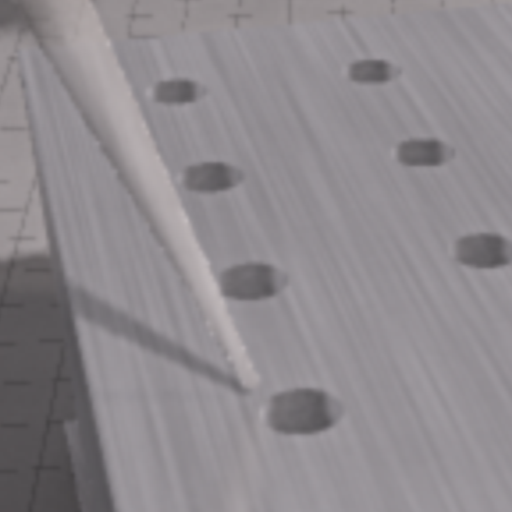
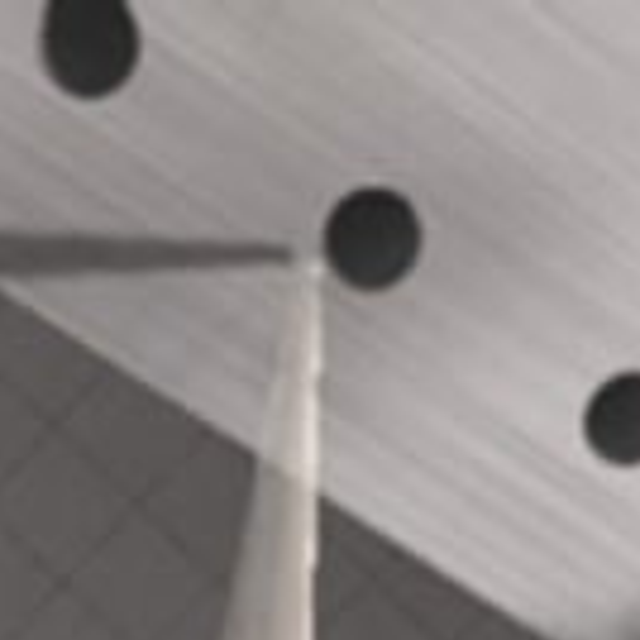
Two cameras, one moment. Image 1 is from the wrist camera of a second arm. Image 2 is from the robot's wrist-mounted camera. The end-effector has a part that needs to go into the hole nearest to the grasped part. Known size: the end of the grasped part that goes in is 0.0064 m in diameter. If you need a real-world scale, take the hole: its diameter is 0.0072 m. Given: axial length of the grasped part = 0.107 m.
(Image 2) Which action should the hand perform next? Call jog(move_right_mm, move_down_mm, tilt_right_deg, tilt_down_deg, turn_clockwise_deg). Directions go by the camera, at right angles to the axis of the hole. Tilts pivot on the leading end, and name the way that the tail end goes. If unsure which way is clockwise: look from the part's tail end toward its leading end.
jog(4.4, -1.5, 5, -18, 0)

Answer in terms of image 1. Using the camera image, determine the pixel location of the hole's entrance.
(301, 411)

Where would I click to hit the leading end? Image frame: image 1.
(251, 383)

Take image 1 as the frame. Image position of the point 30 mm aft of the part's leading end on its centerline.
(100, 93)

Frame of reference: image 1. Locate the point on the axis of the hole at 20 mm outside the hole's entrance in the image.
(287, 198)

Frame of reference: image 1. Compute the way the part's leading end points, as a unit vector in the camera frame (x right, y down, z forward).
[0.26, 0.64, 0.72]

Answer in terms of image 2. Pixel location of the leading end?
(309, 267)

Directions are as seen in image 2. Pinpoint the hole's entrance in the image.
(372, 239)

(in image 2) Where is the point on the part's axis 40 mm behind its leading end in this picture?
(267, 636)

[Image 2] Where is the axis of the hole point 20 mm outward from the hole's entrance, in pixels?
(394, 308)

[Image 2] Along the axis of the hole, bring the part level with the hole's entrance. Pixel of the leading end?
(308, 262)

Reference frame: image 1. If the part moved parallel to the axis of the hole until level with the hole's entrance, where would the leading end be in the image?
(253, 399)

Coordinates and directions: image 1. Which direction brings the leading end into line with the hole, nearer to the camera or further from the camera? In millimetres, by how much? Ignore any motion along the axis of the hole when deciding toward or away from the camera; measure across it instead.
nearer, 2.3 mm

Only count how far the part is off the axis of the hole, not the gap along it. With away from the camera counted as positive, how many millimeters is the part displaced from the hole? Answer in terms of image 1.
2.3 mm
